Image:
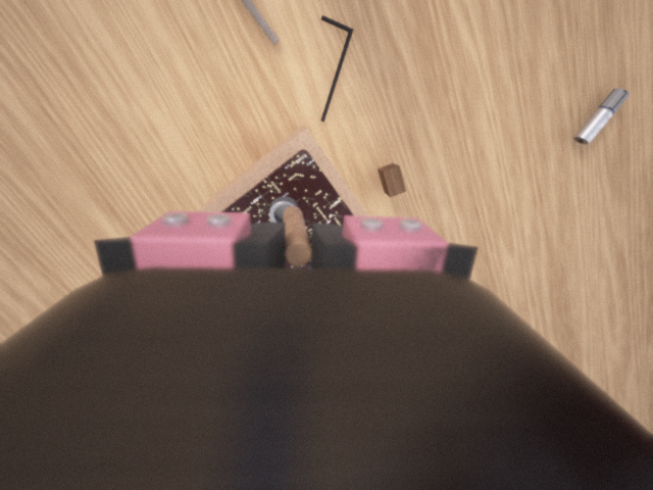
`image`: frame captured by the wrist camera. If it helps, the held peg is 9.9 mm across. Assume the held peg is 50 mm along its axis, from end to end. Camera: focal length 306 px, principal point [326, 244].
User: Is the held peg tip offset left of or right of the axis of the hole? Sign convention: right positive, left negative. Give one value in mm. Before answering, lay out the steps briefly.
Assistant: Tip at [292, 215], hole at [283, 216]
Gap along the axis ≈ 5.7 mm
Pushed straight in, it lands at [292, 212]
Its miss has a component of 8.6 px right
Scale that way ≈ 1.9 px/mm
Offset = 8.6 / 1.9 = 4.5 mm
=> +4.5
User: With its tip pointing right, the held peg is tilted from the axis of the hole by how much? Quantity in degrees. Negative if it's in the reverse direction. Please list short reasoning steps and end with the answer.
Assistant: Tip at [292, 215]
50 mm back along its center line: [298, 254]
If it were straight, that would be at [292, 254]
The difference has a component of 6.1 px right
At about 2.77 px/mm, that's 6.1 / 2.77 = 2.2 mm
Its rear end leans asin(2.2 / 50) = 3° that way, so its tip points left
=> -3
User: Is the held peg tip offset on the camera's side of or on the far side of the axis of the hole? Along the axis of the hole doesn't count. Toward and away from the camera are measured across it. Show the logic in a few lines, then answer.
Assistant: Tip at [292, 215], hole at [283, 216]
Gap along the axis ≈ 5.7 mm
Pushed straight in, it lands at [292, 212]
Its miss has a component of 4.2 px towards the camera
Scale that way ≈ 1.82 px/mm
Offset = 4.2 / 1.82 = 2.3 mm
=> Camera's side
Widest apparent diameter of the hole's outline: 20 px
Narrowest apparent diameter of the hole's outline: 19 px
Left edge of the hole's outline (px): [273, 215]
